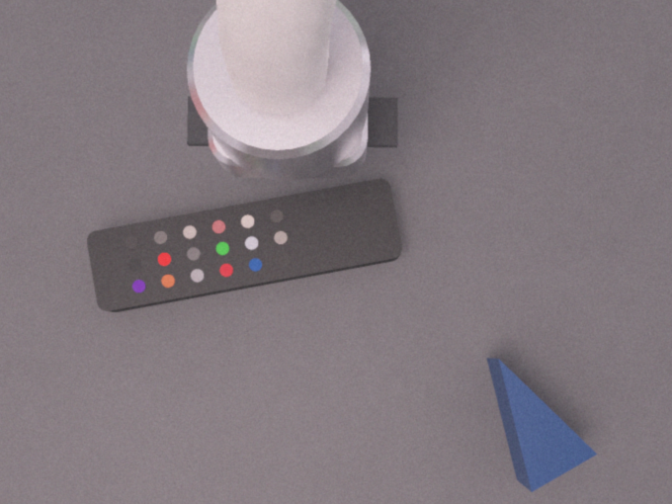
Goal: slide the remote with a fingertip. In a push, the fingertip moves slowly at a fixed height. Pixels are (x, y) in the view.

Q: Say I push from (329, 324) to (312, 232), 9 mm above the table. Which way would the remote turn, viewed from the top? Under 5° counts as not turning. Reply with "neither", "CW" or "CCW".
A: CCW
